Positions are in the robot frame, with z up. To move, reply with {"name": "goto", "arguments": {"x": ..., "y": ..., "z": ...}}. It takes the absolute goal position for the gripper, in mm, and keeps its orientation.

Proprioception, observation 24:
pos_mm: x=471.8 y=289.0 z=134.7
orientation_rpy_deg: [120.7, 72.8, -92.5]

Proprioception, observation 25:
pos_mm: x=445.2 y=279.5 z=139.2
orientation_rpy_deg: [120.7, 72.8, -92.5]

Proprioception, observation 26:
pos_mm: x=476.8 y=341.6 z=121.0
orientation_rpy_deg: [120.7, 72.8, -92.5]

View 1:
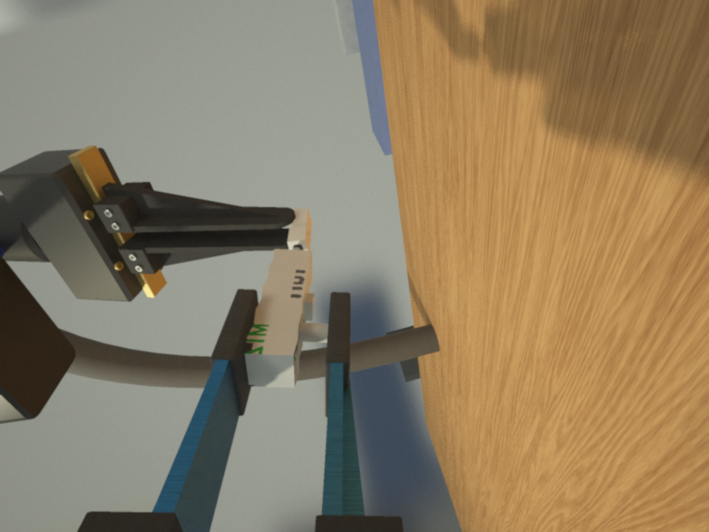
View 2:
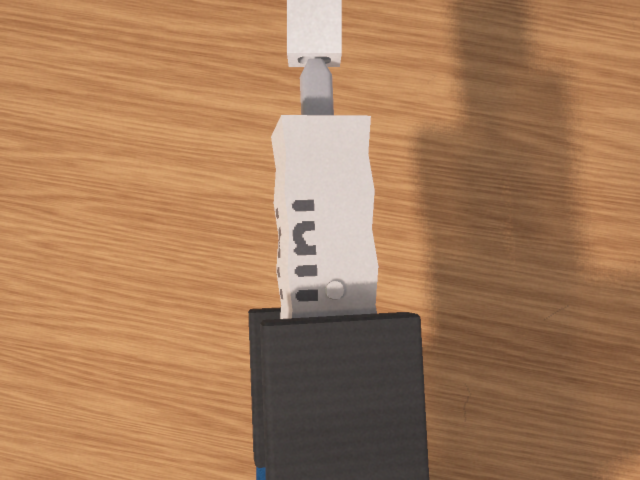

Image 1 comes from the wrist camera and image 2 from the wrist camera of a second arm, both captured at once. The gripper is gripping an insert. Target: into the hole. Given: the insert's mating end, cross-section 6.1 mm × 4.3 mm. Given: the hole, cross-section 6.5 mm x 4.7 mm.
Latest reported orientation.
[120.7, 72.8, -92.5]
